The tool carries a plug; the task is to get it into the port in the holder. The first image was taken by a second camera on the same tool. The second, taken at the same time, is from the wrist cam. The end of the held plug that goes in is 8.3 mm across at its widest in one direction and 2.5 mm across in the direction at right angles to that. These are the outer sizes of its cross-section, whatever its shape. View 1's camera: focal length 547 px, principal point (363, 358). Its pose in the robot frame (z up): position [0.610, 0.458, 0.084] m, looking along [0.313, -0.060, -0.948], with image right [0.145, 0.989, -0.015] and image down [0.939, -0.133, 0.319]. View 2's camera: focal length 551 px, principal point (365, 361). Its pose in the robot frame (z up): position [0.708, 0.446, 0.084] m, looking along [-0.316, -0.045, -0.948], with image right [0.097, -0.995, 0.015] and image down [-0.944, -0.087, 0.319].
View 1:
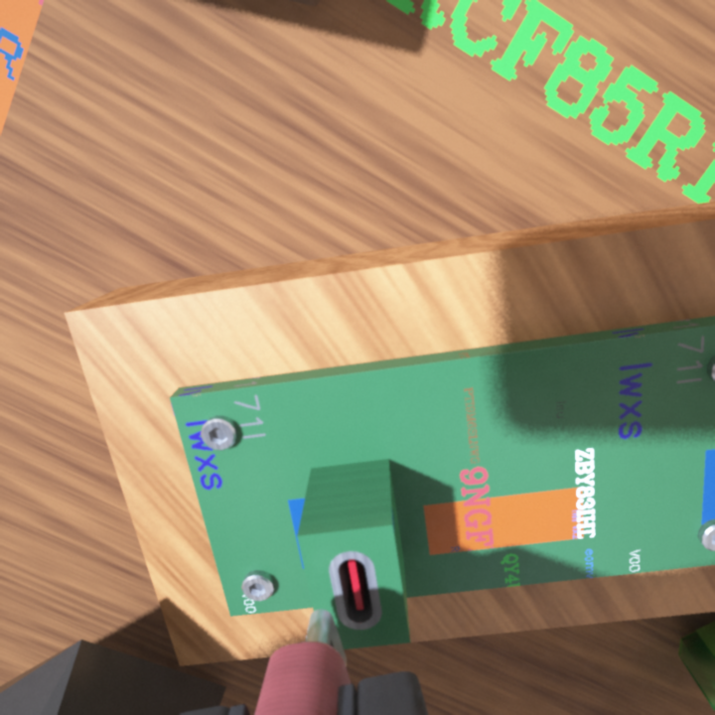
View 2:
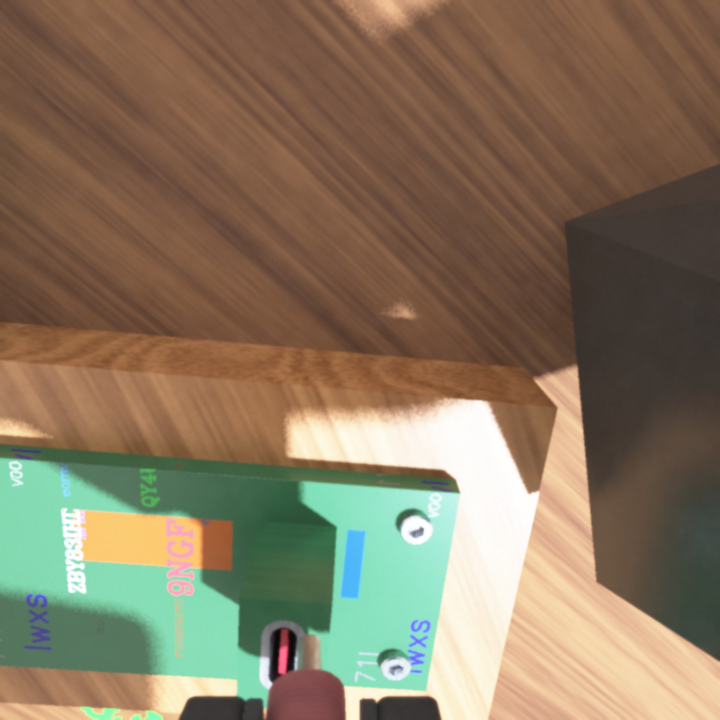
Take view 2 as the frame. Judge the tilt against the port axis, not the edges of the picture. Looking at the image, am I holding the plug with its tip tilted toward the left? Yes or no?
Yes

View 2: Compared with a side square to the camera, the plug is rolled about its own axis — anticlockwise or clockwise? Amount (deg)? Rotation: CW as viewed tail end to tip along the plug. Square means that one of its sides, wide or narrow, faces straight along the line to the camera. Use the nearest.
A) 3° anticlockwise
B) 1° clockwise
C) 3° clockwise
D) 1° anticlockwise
A

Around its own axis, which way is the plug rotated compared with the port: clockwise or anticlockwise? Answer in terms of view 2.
anticlockwise

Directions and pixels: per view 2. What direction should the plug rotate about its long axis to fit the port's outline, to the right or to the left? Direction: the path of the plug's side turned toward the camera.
right

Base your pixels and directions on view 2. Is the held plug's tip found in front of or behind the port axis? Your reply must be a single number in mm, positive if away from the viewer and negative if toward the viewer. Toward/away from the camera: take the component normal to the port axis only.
-3
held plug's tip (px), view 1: (329, 637)
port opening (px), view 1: (355, 591)
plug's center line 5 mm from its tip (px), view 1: (322, 677)
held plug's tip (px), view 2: (310, 661)
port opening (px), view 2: (282, 657)
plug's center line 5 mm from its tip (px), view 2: (309, 703)
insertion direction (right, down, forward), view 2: [-0.01, -0.32, 0.95]
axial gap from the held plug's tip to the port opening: 3 mm
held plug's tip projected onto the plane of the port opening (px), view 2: (312, 638)
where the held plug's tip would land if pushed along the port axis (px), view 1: (331, 615)

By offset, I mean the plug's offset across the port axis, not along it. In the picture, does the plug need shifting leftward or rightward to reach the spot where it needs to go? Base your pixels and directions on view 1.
It needs shifting rightward.

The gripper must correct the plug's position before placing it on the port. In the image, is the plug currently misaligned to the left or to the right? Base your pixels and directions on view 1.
To the left

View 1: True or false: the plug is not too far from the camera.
False
